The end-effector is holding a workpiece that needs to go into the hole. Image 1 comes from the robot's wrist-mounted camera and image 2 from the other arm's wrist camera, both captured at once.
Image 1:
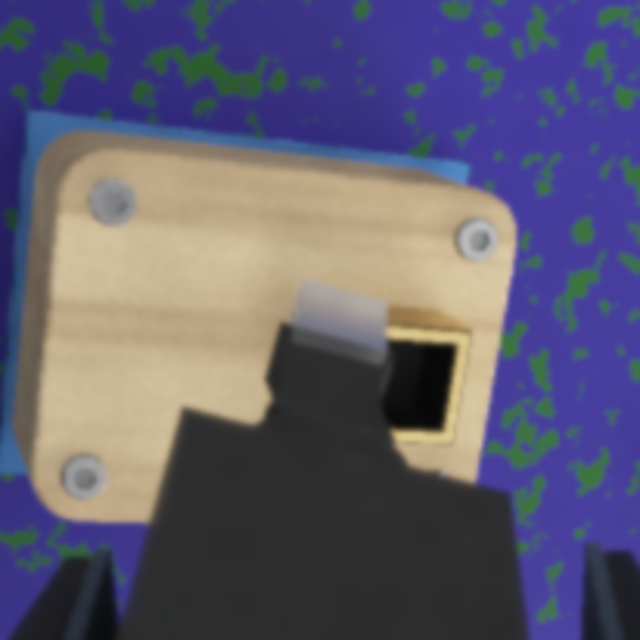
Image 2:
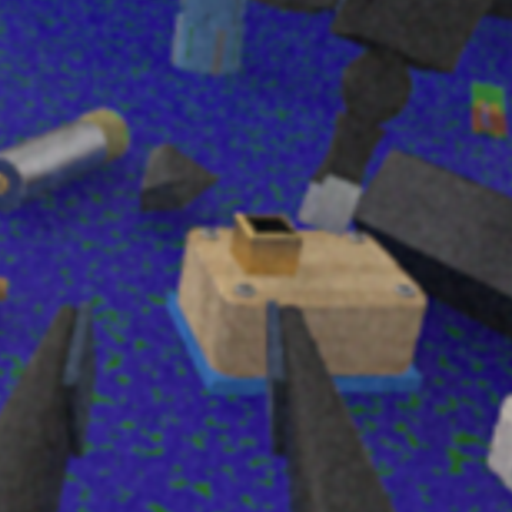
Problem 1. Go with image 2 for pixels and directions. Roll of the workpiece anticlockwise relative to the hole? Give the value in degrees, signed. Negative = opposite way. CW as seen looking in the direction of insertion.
-6

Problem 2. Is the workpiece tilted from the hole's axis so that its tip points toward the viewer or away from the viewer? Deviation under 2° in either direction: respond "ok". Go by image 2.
toward

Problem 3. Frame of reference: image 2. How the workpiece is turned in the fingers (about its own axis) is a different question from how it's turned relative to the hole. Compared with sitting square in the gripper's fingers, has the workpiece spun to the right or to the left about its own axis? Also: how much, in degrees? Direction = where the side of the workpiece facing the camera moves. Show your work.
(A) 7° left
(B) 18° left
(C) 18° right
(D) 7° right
Across its tip, its midline runs from (303, 222) to (334, 233)
Square in the fingers, that would run from (306, 223) to (332, 232)
So it's rolled about 18° to the left
=> B

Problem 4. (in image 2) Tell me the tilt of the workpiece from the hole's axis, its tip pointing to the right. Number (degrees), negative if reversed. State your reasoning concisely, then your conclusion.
Tip at (319, 228)
50 mm back along its center line: (397, 32)
If it were straight, that would be at (361, 25)
The difference has a component of 40.1 px to the right
At about 4.37 px/mm, that's 40.1 / 4.37 = 9.2 mm
Its tail end leans asin(9.2 / 50) = 11° that way, so its tip points to the left
=> -11

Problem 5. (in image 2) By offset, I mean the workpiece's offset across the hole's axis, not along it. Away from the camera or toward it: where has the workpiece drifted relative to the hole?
Toward it

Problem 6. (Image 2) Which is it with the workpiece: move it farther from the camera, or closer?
Move it farther from the camera, 1.4 mm.
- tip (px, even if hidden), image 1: (333, 327)
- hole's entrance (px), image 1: (408, 385)
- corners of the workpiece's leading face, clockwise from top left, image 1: (304, 279), (384, 301), (361, 373), (282, 352)
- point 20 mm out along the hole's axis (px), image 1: (480, 439)
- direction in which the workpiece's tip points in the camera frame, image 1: [0.03, -0.45, 0.89]
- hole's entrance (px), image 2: (269, 224)
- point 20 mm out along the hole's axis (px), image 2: (283, 148)
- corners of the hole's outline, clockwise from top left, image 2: (243, 215), (282, 216), (296, 234), (256, 233)
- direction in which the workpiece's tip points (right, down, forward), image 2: [-0.36, 0.93, 0.08]
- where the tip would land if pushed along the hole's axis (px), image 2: (317, 236)
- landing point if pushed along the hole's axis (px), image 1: (326, 322)
